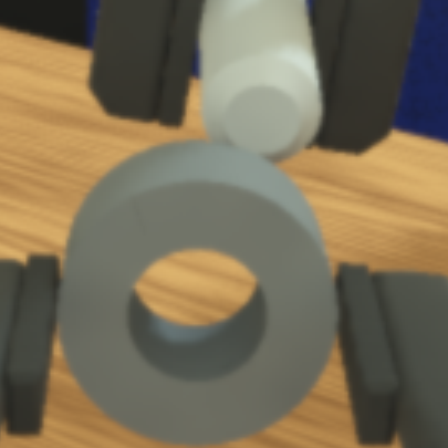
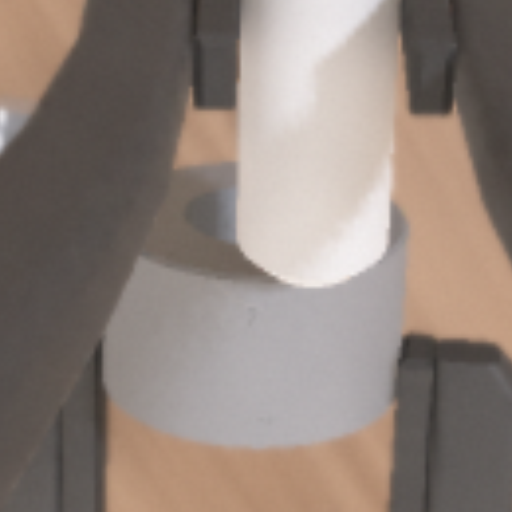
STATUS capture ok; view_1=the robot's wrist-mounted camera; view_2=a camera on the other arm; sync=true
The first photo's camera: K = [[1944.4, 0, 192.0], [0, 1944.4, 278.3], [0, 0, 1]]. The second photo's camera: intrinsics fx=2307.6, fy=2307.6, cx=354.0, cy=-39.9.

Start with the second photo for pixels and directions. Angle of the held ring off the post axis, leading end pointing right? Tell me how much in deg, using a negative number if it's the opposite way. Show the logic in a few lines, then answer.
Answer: Leading end at (258, 215)
10 mm back along its center line: (251, 365)
If it were straight, that would be at (255, 350)
The difference has a component of 3.3 px left
At about 16.17 px/mm, that's 3.3 / 16.17 = 0.2 mm
Its tail end leans asin(0.2 / 10) = 1° that way, so its leading end points right
So: 1
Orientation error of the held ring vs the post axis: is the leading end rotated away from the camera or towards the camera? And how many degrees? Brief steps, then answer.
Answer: Leading end at (258, 215)
10 mm back along its center line: (251, 365)
If it were straight, that would be at (255, 350)
The difference has a component of 17.8 px towards the camera
At about 9.79 px/mm, that's 17.8 / 9.79 = 1.8 mm
Its tail end leans asin(1.8 / 10) = 10° that way, so its leading end points away from the camera
So: Away, 10°
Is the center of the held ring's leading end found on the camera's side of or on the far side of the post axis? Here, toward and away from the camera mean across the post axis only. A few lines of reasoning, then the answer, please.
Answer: The second photo: leading end at (258, 215), post at (311, 259)
The first photo: leading end at (195, 264), post at (262, 120)
Let g be the gap along the axis, d the offset away from the second photo's camera, and s the offset to the right in the second photo
s ≈ -3.1 mm
In the second photo it looks -2.6 mm out along the axis: 0.83 g - 0.56 d - 0.01 s = -2.6
In the first photo it looks 9.6 mm out along the axis: 0.42 g + 0.88 d + 0.23 s = 9.6
Solving: g = 3.6 mm, d = 10.0 mm
So: Far side
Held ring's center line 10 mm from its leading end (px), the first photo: (197, 312)
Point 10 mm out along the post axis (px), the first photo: (267, 184)
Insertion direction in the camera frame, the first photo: [0.00, -0.49, 0.87]
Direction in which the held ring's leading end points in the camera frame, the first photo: [-0.01, -0.32, 0.95]
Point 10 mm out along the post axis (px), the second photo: (306, 404)
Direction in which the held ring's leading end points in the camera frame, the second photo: [0.06, -0.96, -0.28]
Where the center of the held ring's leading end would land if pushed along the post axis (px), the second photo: (259, 163)
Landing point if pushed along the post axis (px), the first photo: (194, 240)
